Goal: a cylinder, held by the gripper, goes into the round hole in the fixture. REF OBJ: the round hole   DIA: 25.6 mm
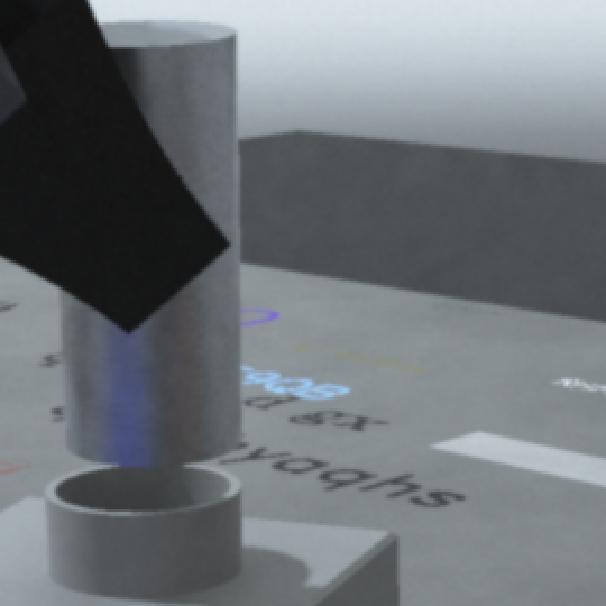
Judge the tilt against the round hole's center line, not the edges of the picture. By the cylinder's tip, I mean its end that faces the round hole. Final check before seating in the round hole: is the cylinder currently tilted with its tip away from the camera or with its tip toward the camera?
It is tilted with its tip 3° away from the camera.
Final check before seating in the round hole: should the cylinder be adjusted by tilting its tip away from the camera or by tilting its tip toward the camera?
It should be adjusted by tilting its tip 3° toward the camera.
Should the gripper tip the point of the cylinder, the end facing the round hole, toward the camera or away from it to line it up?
Toward the camera
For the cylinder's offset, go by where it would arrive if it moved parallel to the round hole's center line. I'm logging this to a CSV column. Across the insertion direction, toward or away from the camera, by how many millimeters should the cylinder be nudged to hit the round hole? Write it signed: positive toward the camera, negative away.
-14.4
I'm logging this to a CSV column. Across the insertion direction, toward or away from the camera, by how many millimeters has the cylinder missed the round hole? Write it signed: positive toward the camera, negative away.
14.4
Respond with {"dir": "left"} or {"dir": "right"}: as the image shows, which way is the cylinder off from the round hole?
{"dir": "right"}
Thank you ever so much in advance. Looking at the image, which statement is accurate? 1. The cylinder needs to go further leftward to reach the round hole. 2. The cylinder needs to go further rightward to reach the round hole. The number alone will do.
1
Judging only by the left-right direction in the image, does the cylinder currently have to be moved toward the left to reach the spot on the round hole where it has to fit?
Yes
